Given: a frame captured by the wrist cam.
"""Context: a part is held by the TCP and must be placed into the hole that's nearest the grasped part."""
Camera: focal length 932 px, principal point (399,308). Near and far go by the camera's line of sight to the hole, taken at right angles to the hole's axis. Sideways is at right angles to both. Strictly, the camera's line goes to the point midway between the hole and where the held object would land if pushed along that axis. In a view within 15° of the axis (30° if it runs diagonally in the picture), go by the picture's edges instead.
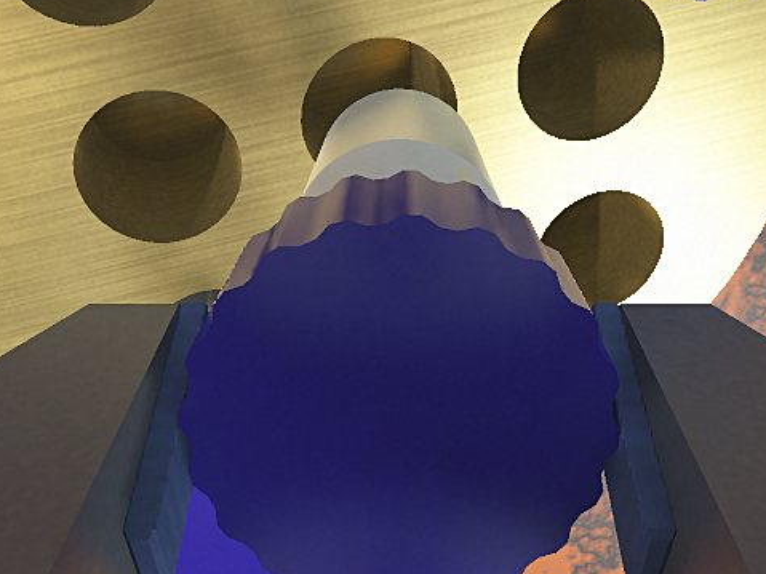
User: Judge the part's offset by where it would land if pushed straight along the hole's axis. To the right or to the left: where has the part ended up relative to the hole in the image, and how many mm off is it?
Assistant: To the left, 1 mm
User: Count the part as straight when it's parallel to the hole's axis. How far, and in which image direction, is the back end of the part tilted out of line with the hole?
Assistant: 6° to the left
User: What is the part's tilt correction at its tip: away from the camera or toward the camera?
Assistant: The tip needs 16° toward the camera.
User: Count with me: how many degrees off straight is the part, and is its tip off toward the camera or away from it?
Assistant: 16 degrees, away from the camera.
